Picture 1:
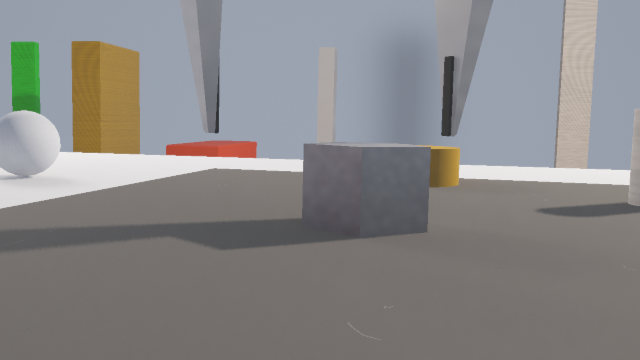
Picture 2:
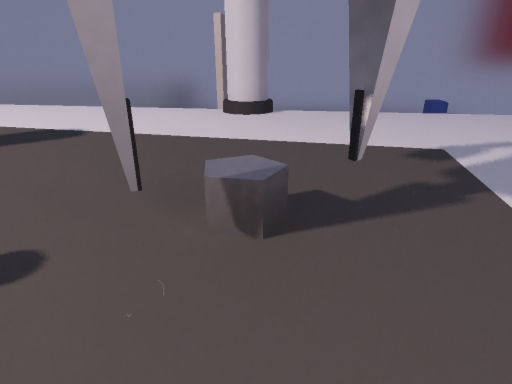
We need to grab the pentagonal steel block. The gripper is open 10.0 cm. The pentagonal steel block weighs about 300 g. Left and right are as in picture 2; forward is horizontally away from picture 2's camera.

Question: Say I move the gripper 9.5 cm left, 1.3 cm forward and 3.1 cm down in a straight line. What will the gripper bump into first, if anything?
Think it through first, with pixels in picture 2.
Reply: Path of the gripper's tip: (259, 172) to (76, 222)
Height above the table: 3.3 cm to 0.2 cm
After 3.4 cm, a finger hits the pentagonal steel block at (288, 164).
Answer: The pentagonal steel block
